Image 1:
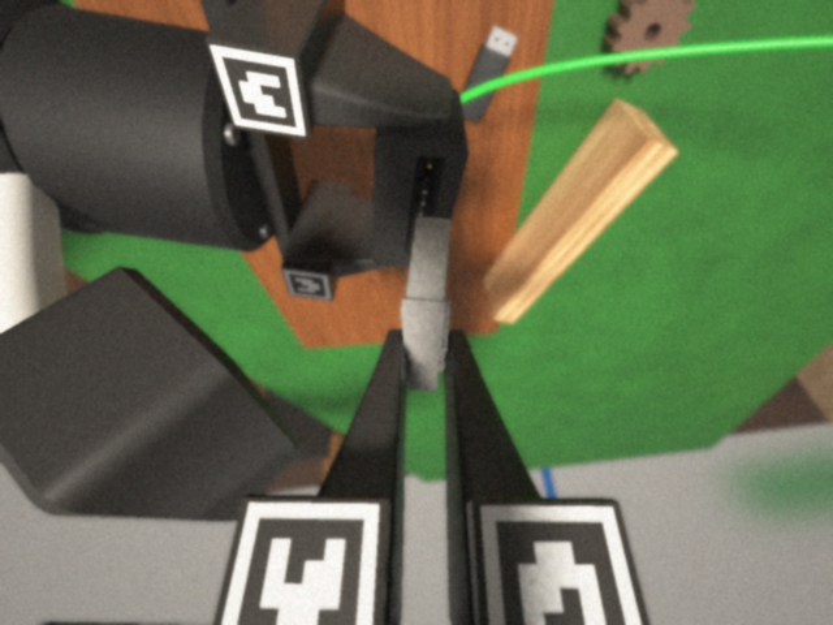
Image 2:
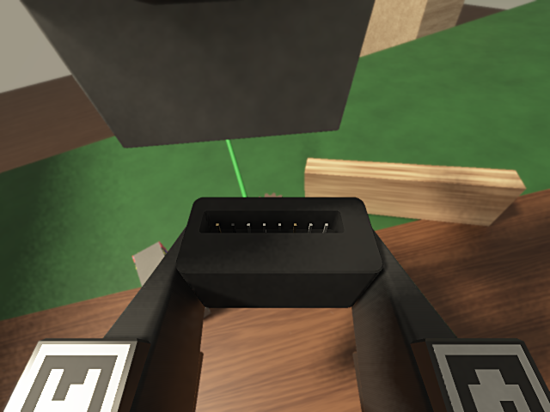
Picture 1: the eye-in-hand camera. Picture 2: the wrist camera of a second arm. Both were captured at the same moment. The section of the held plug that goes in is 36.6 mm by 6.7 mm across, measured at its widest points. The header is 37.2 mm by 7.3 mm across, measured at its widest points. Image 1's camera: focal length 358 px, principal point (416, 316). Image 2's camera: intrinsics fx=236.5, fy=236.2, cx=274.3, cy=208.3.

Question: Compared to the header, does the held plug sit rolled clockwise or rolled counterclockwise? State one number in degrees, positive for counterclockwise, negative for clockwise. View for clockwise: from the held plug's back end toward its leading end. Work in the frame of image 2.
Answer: 7

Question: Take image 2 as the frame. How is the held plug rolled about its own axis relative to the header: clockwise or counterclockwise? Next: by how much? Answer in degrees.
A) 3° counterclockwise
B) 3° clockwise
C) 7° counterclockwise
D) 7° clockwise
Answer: C

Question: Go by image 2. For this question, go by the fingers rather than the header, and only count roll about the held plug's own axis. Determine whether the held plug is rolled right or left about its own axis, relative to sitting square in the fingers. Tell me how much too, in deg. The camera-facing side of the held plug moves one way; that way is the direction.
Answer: 0°

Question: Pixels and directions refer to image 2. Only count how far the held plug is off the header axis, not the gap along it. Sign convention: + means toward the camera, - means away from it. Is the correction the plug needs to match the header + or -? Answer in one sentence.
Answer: The correction is +.

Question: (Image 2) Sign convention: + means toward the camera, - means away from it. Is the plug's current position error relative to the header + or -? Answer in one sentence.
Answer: The error is -.

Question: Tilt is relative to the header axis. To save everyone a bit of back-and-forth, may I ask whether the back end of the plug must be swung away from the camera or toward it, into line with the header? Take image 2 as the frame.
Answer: Away

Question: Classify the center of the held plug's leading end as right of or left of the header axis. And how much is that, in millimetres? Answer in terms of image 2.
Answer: Left, 6 mm

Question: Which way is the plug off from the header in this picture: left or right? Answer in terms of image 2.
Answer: left

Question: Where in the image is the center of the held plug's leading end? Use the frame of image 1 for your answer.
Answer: (430, 274)

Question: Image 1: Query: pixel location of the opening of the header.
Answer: (422, 213)

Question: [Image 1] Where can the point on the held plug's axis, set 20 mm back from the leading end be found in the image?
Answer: (423, 349)

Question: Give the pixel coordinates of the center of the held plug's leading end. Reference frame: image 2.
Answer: (234, 127)

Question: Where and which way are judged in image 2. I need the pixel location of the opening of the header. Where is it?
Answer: (271, 221)

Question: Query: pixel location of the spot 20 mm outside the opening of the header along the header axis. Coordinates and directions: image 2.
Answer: (270, 161)

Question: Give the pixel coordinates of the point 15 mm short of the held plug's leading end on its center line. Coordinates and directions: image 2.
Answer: (217, 27)

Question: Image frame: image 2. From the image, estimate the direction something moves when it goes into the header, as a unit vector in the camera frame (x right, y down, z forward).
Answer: [0.00, 0.64, 0.77]

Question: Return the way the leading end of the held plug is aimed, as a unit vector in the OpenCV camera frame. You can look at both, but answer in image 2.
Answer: [0.00, 0.54, 0.84]

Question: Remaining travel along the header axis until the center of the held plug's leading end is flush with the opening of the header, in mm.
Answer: 27 mm

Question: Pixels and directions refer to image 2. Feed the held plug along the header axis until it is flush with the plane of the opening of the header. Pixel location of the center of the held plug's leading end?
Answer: (247, 219)

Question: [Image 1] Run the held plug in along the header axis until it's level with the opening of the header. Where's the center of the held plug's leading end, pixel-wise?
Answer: (427, 195)

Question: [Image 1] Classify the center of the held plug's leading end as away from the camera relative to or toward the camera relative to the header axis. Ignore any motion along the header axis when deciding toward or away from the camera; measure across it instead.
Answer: Toward

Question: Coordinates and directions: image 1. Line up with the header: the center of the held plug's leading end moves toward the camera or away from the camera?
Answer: Away
